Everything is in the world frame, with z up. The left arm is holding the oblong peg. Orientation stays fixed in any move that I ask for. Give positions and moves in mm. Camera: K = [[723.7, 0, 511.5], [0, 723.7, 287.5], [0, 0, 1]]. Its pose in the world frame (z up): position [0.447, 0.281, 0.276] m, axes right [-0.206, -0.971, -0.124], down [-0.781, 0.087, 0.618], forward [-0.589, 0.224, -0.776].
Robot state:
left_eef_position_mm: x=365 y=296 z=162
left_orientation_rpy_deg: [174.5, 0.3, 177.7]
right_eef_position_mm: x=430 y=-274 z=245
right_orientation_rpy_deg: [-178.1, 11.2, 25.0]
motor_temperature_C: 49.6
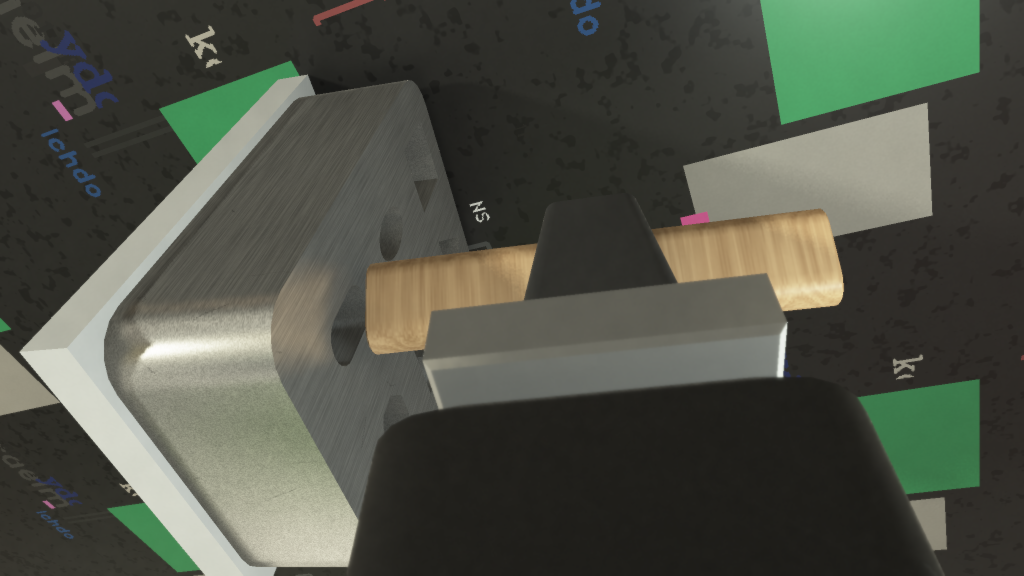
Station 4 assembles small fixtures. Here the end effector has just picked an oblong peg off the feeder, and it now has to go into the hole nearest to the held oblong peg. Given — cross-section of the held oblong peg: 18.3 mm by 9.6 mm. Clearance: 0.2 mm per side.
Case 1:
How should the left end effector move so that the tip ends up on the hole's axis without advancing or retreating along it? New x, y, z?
x=365 y=296 z=166

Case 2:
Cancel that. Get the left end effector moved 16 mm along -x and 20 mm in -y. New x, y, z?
x=349 y=276 z=162
